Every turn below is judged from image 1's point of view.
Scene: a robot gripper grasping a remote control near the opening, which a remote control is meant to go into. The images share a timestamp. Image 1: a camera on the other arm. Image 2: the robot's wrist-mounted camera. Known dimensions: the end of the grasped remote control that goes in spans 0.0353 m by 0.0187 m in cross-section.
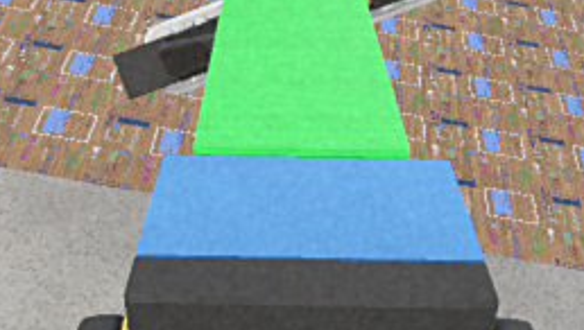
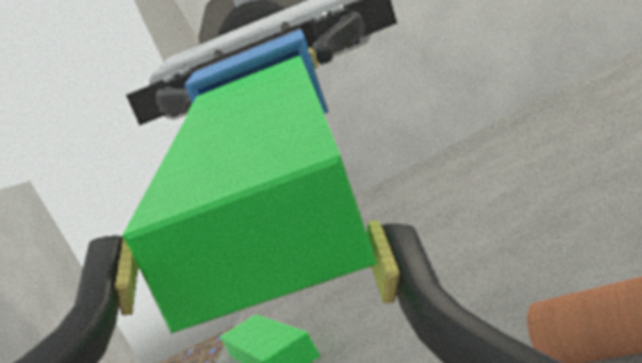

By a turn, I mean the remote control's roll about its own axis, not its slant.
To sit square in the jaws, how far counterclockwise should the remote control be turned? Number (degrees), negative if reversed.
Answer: 20

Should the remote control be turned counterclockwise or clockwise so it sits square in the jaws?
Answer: Counterclockwise
